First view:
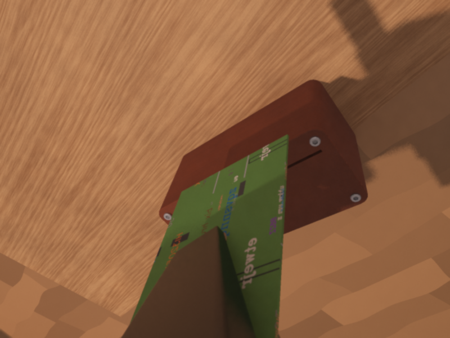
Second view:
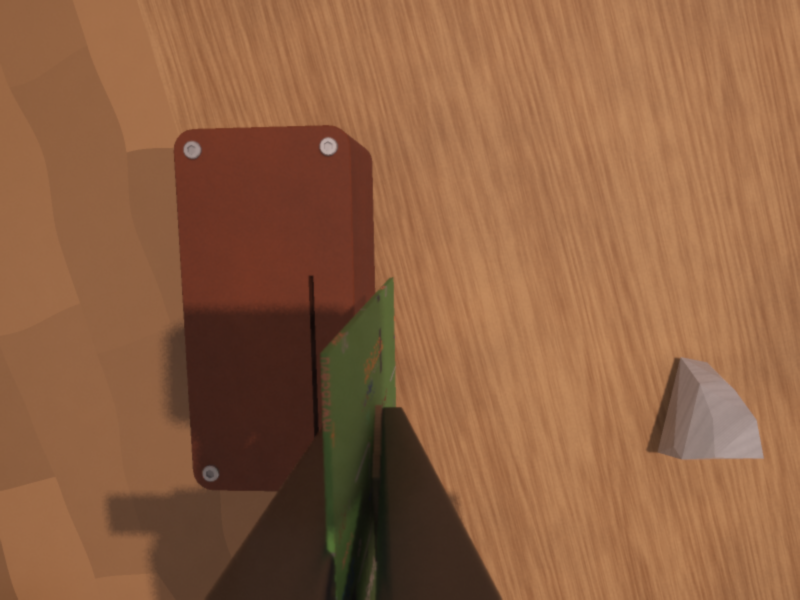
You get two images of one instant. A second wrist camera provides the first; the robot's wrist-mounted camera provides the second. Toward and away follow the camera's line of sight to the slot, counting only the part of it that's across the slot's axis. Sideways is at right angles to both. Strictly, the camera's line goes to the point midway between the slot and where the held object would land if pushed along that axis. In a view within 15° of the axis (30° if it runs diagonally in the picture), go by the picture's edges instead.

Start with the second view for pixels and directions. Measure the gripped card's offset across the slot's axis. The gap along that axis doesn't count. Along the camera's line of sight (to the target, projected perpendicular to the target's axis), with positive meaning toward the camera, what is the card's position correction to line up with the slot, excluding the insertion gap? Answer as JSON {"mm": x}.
{"mm": -12.7}
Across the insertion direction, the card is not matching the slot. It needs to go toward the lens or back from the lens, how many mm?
Back from the lens, 12.7 mm.
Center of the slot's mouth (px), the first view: x=268, y=176
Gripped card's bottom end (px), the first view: x=230, y=165
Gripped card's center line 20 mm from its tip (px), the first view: x=222, y=198
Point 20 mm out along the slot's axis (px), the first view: x=265, y=205
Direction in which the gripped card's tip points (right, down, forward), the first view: [0.16, -0.60, 0.79]
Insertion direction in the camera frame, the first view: [0.16, -0.60, 0.79]
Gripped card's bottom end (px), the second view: x=393, y=388
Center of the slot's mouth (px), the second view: x=314, y=375
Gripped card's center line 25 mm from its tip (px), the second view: x=383, y=421
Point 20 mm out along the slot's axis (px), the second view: x=297, y=396
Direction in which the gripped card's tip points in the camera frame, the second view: [0.07, -0.13, 0.99]
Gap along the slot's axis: 17.6 mm
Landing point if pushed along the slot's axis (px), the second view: x=399, y=371
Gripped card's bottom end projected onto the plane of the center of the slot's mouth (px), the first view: x=236, y=142
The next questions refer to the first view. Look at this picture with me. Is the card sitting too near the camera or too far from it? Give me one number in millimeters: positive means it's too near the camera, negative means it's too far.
+15.7 mm
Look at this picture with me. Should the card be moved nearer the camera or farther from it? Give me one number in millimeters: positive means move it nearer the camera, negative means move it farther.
-15.7 mm
